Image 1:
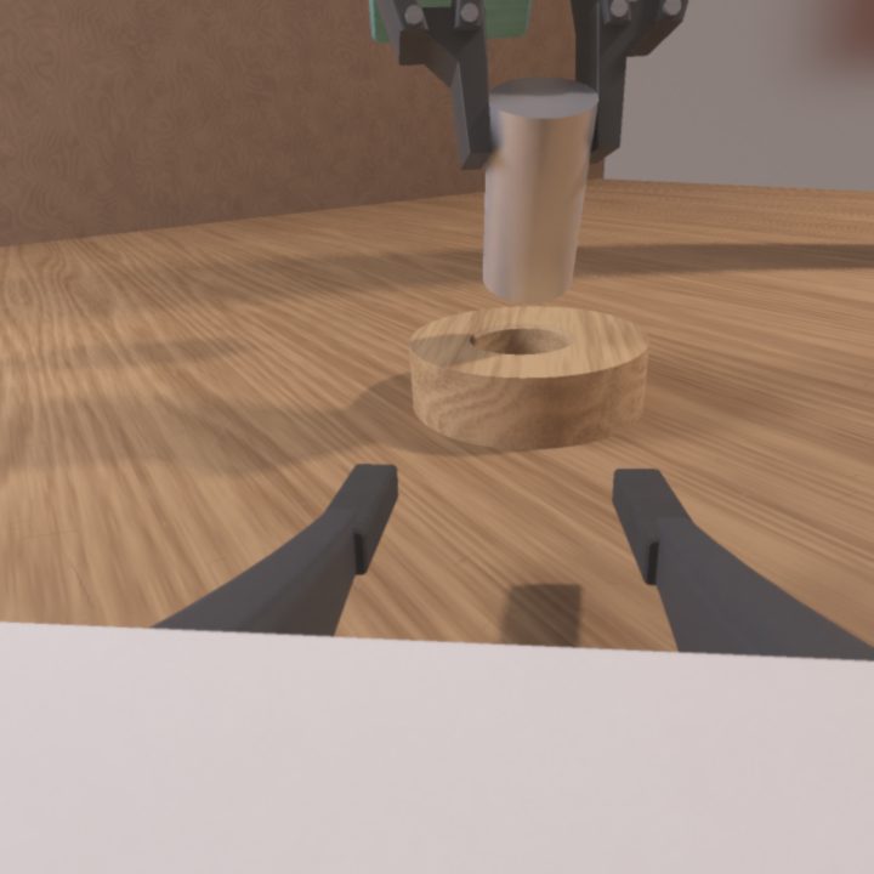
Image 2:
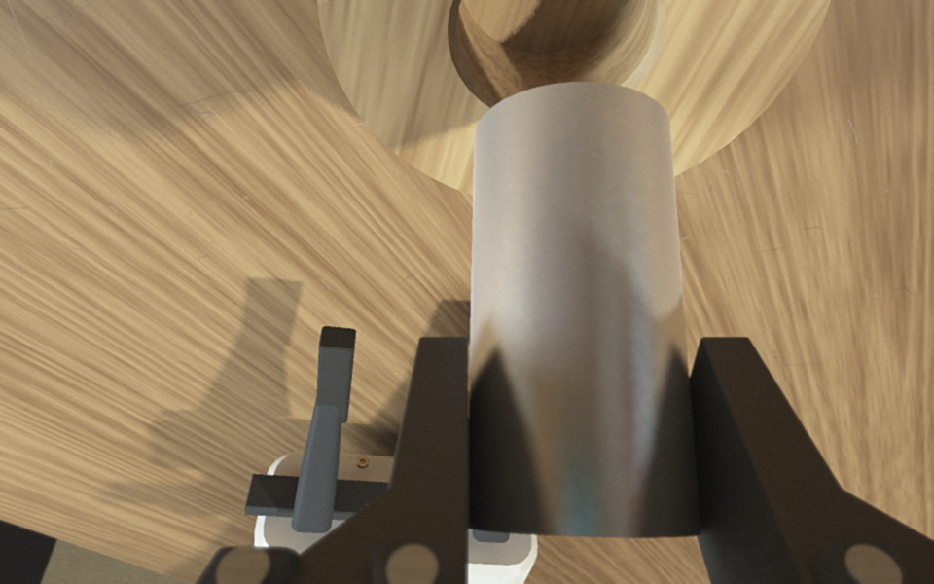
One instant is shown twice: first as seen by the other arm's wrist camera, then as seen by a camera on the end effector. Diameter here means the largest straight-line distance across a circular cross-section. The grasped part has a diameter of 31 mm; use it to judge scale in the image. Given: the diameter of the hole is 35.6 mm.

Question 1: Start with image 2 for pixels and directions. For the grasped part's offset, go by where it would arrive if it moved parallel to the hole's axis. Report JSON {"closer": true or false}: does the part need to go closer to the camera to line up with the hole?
{"closer": true}

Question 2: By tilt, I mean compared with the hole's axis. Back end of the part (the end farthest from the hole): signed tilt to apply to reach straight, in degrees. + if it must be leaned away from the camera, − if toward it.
-21°

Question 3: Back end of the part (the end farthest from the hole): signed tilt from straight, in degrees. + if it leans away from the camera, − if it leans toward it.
21°

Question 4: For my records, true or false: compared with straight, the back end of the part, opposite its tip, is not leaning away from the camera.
False

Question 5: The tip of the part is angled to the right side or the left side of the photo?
It is angled to the right side.

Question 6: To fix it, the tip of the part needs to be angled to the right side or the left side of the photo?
It needs to be angled to the left side.

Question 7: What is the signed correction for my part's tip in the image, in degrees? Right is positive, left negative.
-5°
